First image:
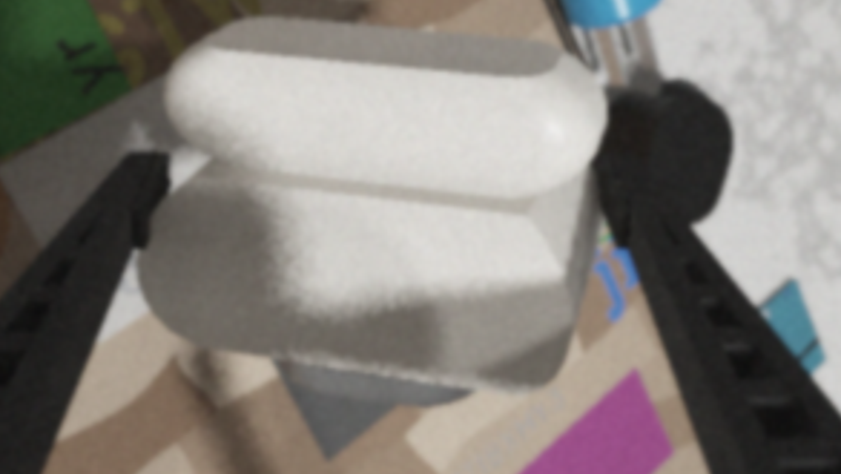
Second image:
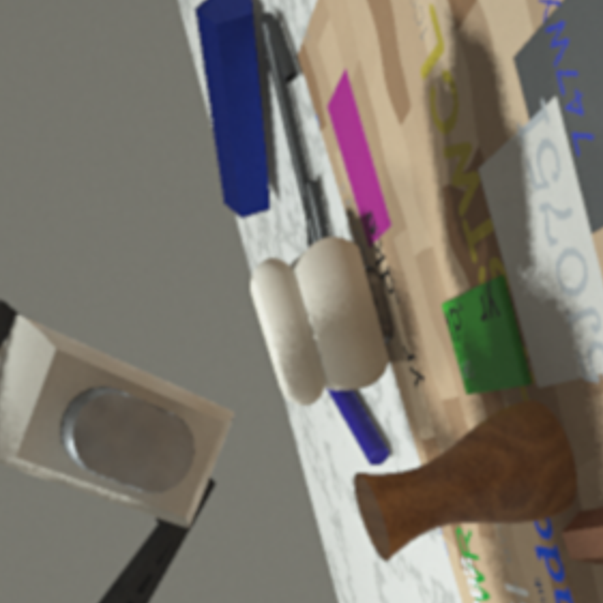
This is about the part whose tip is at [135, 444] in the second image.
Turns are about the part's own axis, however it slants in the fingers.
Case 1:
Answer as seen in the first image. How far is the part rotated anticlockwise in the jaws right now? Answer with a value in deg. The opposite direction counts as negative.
-17.1
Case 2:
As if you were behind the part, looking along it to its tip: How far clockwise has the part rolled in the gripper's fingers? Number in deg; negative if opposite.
17.1
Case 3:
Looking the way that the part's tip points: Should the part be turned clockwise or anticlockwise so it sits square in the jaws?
anticlockwise
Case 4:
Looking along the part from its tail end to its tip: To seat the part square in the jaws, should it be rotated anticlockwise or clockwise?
anticlockwise
